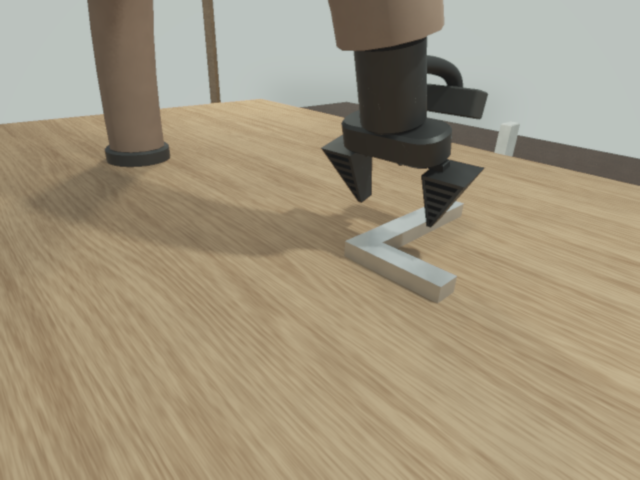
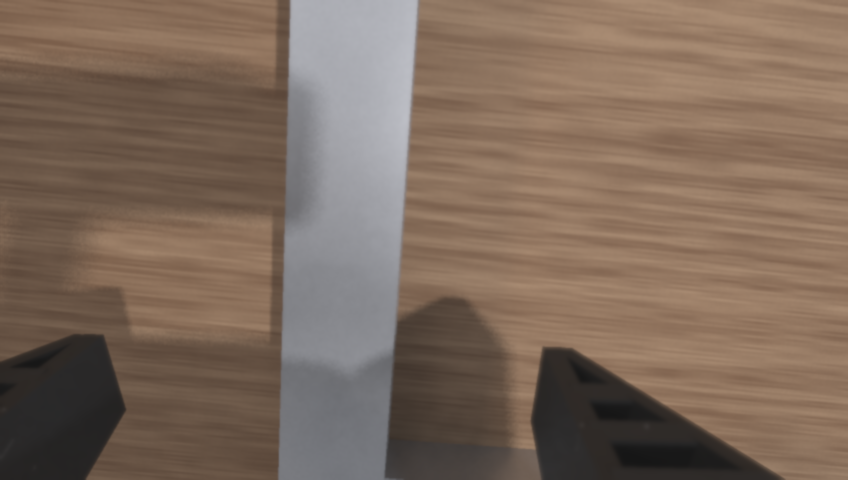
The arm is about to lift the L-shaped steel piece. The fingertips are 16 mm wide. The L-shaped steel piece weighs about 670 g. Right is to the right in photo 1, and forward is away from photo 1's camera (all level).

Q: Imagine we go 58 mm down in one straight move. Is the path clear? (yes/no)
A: no
